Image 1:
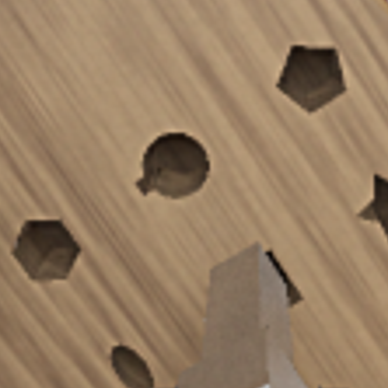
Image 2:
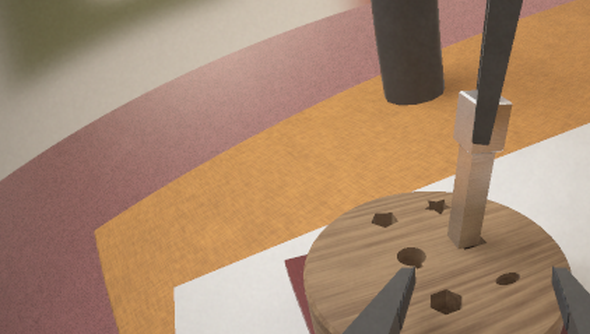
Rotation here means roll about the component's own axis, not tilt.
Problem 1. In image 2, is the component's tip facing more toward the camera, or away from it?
away
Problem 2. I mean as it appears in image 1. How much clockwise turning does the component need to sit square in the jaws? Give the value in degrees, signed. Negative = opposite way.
31
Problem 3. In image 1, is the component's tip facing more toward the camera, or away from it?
away
